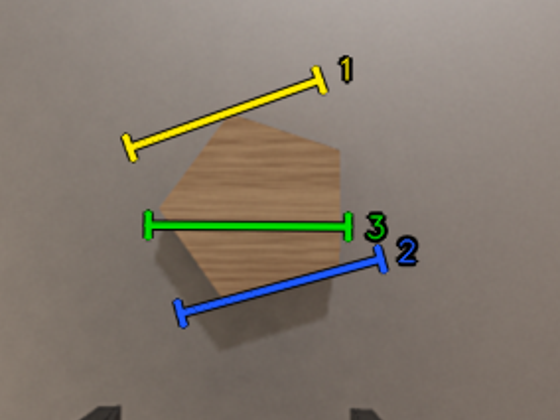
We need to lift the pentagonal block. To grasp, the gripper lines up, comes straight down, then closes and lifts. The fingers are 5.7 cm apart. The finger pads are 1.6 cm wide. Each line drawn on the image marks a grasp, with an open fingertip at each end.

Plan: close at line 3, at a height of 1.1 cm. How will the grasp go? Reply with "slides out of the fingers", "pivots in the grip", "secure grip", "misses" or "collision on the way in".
secure grip
